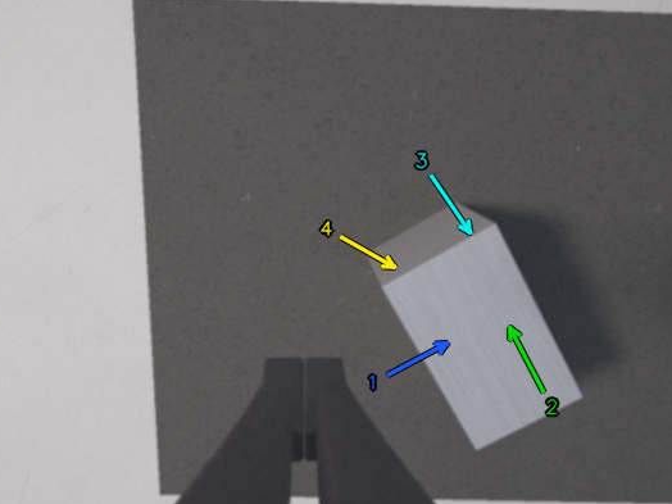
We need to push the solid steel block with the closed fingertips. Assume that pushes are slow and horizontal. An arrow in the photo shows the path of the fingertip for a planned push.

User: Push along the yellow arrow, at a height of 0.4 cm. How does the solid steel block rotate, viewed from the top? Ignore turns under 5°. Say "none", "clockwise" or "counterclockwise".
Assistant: none
